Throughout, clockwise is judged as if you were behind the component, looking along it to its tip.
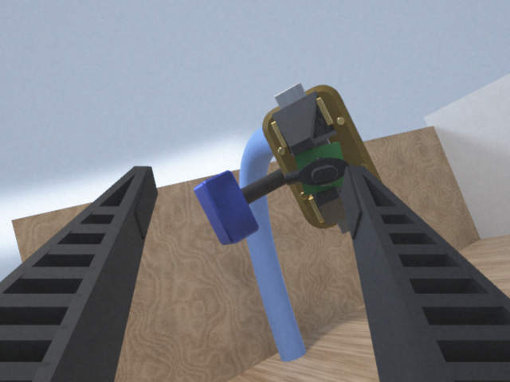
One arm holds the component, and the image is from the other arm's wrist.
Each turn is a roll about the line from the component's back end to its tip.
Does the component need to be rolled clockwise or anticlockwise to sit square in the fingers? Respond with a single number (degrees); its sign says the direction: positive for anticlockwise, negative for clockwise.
-12
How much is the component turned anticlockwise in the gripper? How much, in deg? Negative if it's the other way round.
12
